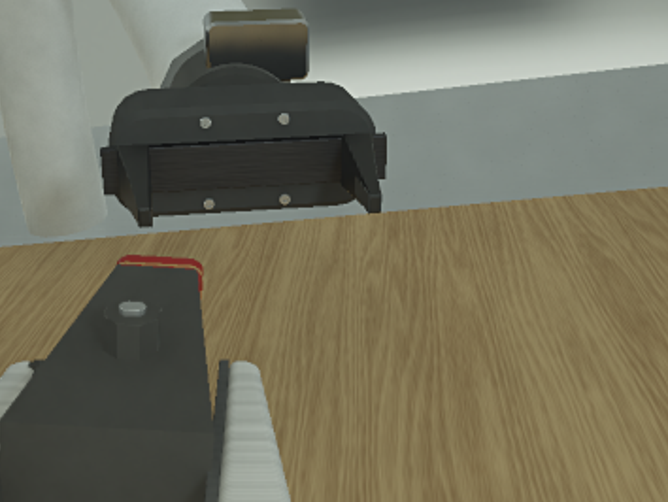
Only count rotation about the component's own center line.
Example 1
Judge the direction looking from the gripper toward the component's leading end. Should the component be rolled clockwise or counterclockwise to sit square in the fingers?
Counterclockwise

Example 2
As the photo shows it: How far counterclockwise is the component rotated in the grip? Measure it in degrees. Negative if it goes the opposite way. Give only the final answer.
-4

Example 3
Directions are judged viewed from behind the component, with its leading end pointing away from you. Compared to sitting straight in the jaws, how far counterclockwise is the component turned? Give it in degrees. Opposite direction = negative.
-4
